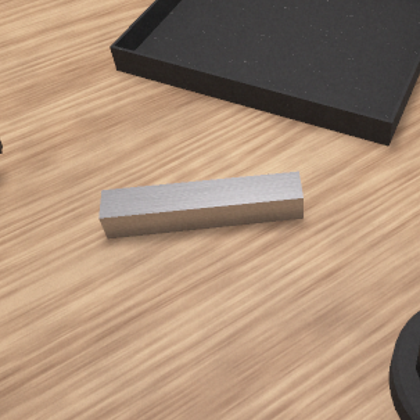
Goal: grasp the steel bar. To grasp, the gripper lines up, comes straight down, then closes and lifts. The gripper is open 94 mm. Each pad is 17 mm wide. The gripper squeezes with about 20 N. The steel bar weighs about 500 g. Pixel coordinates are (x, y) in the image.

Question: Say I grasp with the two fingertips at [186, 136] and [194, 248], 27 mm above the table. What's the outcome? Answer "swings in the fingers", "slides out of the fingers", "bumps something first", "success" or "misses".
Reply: misses
